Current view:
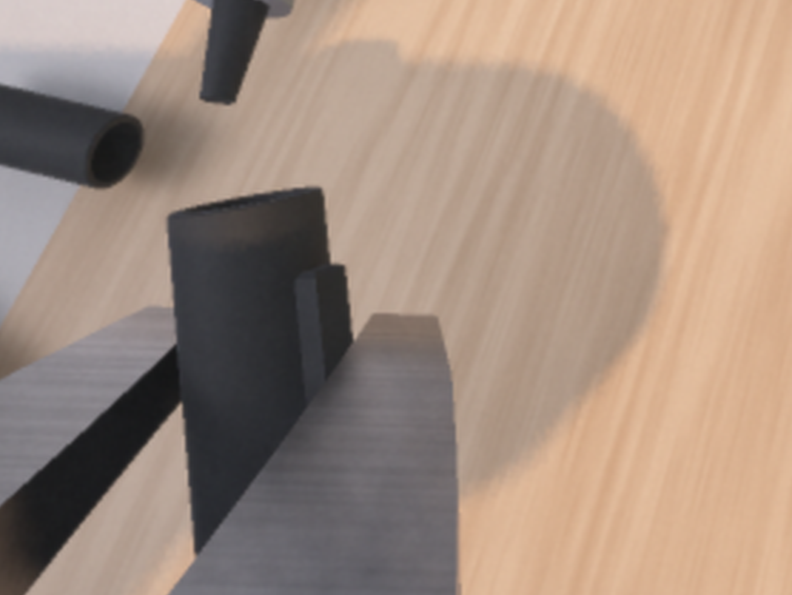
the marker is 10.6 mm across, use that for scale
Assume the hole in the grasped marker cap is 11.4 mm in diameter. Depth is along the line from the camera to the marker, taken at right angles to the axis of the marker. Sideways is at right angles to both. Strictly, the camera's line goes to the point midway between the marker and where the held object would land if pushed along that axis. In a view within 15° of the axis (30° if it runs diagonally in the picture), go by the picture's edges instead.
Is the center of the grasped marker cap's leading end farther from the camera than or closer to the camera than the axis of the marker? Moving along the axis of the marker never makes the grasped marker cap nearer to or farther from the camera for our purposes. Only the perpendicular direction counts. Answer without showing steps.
farther
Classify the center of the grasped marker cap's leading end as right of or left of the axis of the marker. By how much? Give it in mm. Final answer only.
right, 4.7 mm
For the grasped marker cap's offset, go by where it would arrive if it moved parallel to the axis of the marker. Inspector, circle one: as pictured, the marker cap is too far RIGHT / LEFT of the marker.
Right
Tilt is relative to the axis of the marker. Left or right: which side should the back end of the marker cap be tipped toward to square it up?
Left
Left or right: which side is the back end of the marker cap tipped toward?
Right
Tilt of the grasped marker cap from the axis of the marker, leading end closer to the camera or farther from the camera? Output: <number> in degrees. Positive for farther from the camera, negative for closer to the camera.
-10
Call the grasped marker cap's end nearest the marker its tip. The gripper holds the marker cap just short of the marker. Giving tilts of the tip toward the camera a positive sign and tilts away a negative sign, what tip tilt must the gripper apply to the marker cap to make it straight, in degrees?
-10°
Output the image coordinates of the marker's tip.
(217, 100)
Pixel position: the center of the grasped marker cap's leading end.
(247, 199)
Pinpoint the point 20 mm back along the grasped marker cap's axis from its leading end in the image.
(266, 400)
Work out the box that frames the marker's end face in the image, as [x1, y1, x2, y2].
[199, 96, 235, 104]
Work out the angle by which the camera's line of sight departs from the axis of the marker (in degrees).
78 deg
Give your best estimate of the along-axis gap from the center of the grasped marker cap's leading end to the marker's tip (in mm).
8.7 mm
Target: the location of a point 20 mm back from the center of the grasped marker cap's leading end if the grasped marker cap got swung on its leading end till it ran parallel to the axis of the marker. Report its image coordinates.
(198, 417)
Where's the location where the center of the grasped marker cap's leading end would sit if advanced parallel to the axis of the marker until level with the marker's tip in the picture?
(266, 116)
